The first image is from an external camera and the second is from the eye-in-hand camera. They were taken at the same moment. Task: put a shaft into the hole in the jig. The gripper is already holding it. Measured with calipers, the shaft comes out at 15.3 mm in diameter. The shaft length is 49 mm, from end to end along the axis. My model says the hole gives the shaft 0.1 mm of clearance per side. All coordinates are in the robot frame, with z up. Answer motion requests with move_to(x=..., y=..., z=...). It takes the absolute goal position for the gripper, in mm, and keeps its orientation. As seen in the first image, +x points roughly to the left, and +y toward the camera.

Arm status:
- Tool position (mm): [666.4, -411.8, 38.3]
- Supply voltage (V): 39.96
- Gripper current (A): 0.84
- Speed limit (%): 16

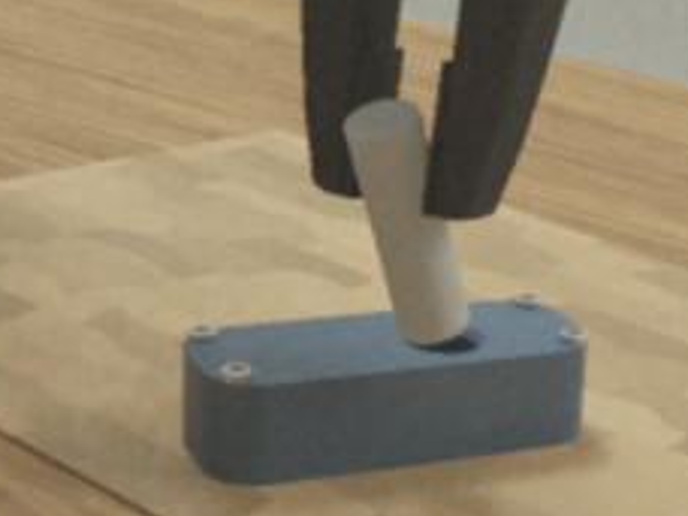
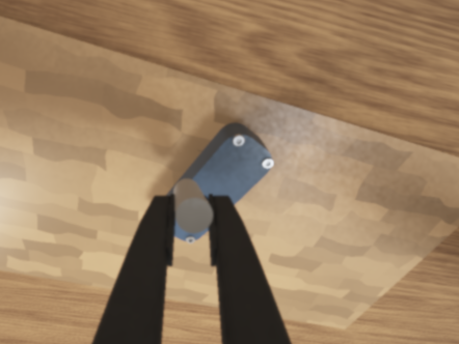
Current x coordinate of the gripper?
666.4 mm
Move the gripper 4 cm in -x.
move_to(x=626.4, y=-411.8, z=38.3)
